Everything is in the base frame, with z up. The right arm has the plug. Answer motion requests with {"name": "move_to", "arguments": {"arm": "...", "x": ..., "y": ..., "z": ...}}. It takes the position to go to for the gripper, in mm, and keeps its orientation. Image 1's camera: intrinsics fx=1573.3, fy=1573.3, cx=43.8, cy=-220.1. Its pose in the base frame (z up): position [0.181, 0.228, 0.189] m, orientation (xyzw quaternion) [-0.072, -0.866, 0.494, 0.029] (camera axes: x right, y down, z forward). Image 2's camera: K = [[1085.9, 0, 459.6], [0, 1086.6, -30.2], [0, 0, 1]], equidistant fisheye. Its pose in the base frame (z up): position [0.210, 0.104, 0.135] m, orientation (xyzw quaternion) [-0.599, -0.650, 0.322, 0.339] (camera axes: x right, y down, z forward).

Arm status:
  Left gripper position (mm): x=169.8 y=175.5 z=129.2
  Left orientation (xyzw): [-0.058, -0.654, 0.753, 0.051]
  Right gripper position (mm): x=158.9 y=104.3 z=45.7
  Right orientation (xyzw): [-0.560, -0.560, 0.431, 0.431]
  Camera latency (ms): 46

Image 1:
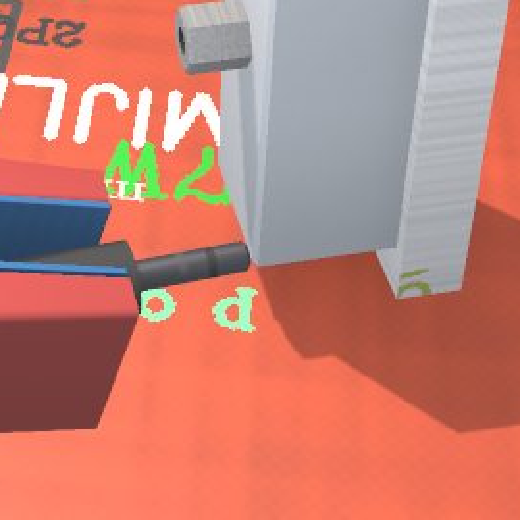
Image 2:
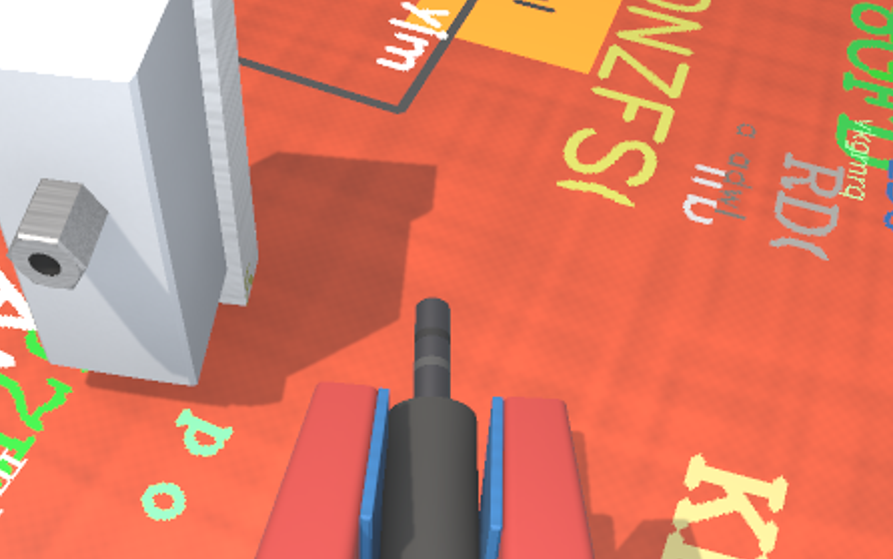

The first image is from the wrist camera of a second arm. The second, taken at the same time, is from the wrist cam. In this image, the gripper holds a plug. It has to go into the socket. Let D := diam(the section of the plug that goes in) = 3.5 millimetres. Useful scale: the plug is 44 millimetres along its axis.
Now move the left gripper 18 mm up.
{"name": "move_to", "arguments": {"arm": "left", "x": 169.8, "y": 175.5, "z": 147.2}}
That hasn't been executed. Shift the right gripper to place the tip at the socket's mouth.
{"name": "move_to", "arguments": {"arm": "right", "x": 156.6, "y": 61.2, "z": 41.9}}
